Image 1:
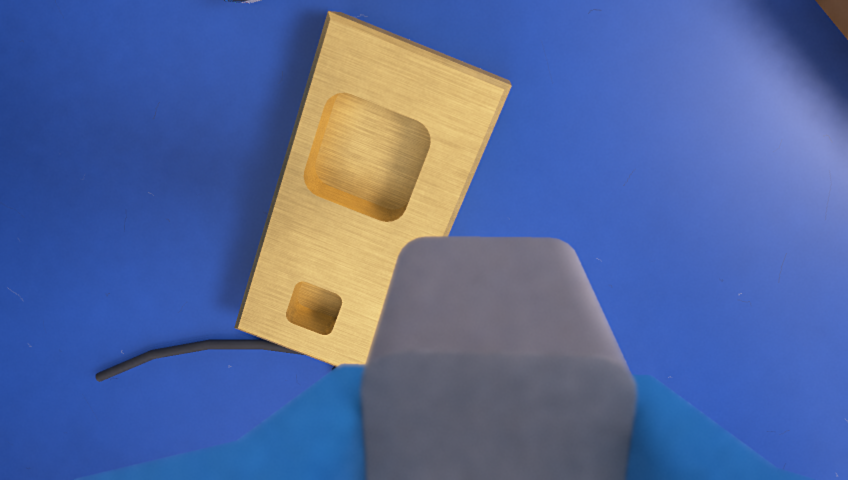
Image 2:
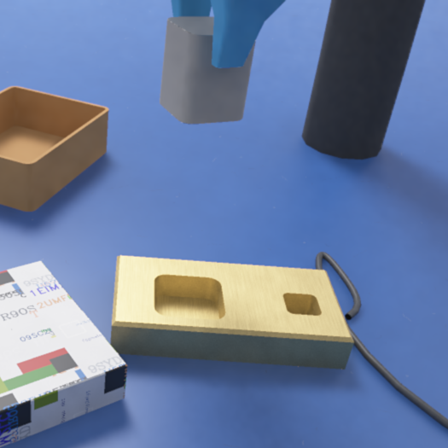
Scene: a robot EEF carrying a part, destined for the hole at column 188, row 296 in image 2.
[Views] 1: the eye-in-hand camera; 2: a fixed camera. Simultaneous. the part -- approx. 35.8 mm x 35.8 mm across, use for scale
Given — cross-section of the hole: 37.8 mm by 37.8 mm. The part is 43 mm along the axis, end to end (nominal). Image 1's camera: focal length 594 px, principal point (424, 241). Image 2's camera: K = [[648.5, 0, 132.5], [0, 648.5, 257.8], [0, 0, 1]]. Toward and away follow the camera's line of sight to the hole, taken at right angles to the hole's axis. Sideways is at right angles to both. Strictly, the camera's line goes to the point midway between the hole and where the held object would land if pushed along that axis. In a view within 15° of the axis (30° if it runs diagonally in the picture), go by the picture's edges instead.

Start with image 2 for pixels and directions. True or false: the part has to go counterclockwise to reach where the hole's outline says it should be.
False.
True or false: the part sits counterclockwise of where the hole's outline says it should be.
True.
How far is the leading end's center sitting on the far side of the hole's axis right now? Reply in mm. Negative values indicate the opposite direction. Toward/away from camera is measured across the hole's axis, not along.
42.4
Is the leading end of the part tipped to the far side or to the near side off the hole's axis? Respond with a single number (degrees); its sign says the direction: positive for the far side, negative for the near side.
-1
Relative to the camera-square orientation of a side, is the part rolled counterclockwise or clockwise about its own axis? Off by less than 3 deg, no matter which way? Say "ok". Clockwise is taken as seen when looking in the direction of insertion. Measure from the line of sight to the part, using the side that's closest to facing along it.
counterclockwise
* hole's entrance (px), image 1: (365, 159)
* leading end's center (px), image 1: (485, 318)
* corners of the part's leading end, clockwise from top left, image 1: (395, 235), (581, 237), (568, 395), (401, 390)
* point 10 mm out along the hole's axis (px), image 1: (360, 166)
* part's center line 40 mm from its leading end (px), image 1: (493, 452)
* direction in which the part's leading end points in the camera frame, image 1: [0.07, -0.35, 0.93]
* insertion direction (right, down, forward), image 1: [0.09, -0.34, 0.94]
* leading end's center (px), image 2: (200, 110)
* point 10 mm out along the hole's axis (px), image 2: (191, 281)
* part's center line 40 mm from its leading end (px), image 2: (210, 31)
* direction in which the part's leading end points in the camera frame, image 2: [-0.07, 0.84, 0.54]
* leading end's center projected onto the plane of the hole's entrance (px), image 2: (181, 252)
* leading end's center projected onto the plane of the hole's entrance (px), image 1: (485, 199)
